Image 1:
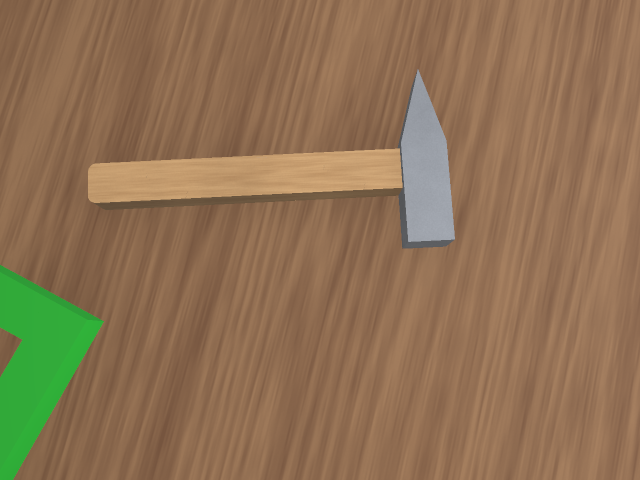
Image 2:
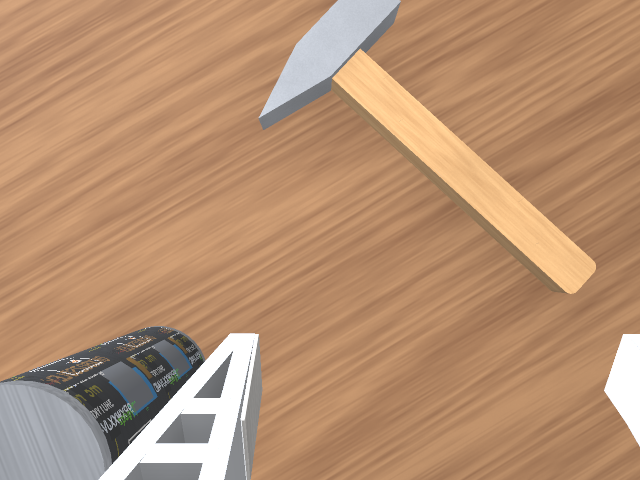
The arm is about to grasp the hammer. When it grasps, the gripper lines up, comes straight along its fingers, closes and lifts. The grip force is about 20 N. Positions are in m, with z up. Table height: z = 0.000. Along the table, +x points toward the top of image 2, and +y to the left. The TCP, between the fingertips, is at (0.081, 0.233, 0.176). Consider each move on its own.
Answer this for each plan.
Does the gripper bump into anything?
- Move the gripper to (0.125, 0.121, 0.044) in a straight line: No.
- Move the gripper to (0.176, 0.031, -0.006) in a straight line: Yes.
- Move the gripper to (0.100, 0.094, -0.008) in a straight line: Yes.
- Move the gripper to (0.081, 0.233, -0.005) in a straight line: Yes.
